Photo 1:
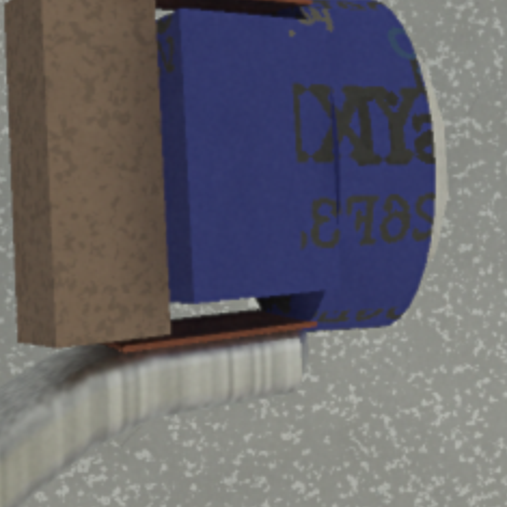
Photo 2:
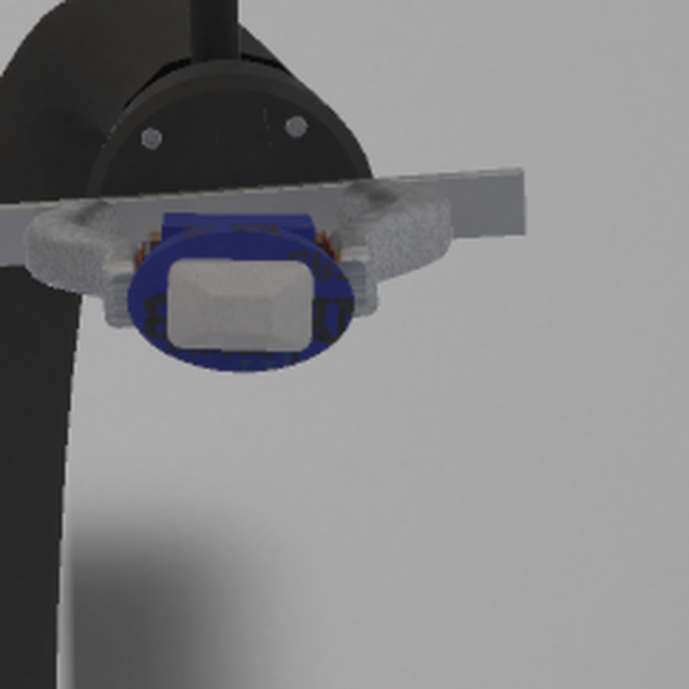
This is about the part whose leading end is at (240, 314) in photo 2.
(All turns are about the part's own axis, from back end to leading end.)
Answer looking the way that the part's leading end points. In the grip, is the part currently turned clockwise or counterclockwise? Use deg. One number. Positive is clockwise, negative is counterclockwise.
-5
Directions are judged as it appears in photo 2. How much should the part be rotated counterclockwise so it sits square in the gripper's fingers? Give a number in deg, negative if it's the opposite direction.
+5
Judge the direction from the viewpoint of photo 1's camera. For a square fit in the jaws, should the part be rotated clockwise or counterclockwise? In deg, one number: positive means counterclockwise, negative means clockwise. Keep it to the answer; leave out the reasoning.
-5
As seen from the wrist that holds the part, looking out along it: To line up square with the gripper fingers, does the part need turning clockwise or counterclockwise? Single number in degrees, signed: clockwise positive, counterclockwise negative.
+5
